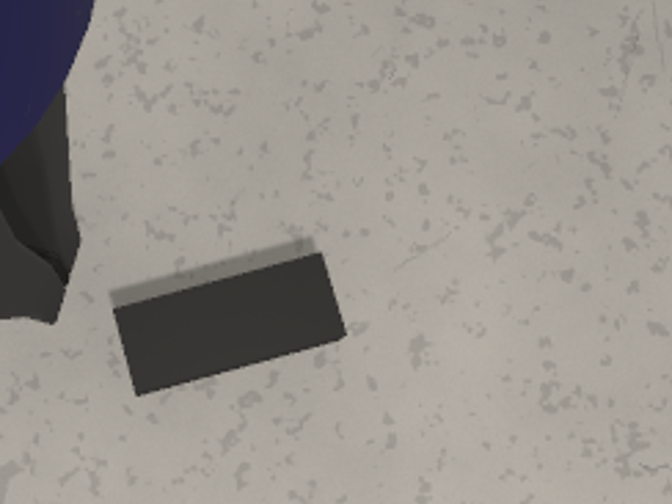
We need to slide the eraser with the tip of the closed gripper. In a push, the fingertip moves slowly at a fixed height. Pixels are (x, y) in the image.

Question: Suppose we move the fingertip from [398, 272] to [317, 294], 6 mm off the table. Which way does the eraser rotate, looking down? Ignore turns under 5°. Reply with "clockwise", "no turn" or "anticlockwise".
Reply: no turn
